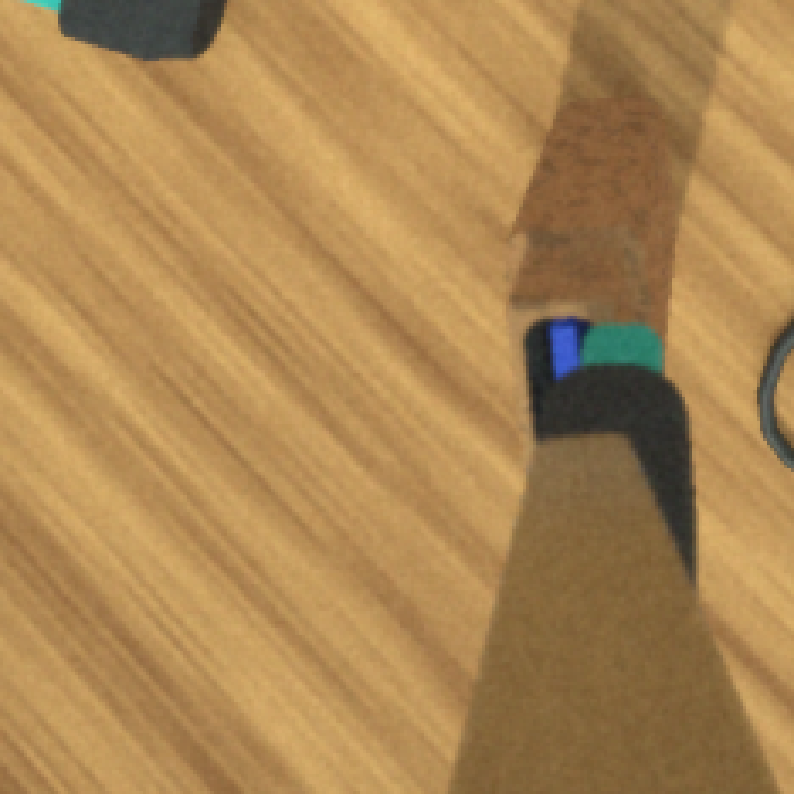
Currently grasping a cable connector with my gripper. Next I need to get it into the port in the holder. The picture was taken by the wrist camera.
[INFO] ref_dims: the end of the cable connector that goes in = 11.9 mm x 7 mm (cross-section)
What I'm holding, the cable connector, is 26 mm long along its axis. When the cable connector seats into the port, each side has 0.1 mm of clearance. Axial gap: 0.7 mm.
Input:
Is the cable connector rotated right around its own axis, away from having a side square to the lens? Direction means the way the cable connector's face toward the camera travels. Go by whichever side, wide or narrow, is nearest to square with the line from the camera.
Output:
no
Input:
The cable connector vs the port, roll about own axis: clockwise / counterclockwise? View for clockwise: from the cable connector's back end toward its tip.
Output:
clockwise
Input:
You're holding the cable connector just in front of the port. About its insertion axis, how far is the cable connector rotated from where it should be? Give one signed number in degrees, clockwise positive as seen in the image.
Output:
+3°
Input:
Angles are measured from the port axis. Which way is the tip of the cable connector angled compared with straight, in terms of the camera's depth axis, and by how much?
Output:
Toward the camera, 5°
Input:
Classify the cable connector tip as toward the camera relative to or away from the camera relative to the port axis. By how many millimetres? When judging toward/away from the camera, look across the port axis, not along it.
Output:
toward, 1.7 mm
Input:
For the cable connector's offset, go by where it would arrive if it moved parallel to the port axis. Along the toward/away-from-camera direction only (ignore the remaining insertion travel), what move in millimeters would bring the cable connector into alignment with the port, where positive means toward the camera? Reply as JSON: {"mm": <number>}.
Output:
{"mm": -1.7}
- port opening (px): (567, 386)
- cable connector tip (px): (626, 387)
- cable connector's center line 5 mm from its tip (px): (623, 427)
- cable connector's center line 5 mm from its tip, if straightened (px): (621, 422)
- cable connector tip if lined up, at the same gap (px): (566, 391)
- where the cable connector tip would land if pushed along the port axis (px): (627, 383)
